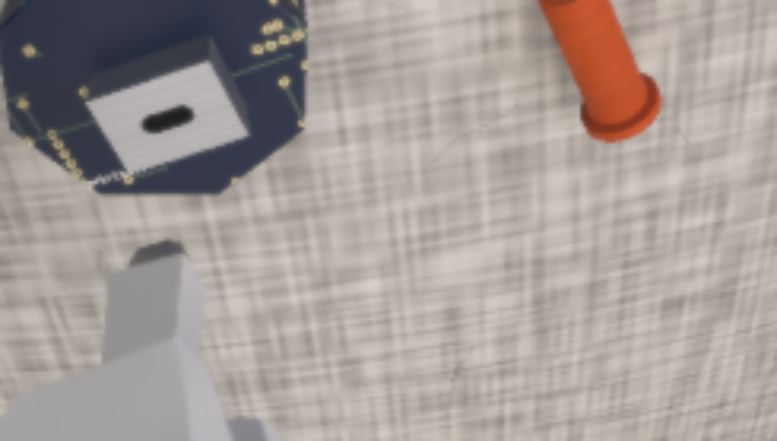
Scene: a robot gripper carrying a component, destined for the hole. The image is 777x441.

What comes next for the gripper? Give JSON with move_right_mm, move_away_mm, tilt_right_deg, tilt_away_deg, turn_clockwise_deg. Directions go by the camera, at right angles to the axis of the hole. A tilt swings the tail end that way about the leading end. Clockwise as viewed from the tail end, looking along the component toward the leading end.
{"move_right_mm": 0.0, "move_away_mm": 0.0, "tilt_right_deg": 0, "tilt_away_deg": 0, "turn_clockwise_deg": 0}

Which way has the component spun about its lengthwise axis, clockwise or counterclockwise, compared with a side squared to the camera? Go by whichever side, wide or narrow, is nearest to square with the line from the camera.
Counterclockwise
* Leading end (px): (158, 249)
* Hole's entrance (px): (167, 119)
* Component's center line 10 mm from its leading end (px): (154, 310)
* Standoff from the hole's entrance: 25.6 mm
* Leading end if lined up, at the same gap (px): (158, 249)
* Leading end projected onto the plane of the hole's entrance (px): (167, 119)
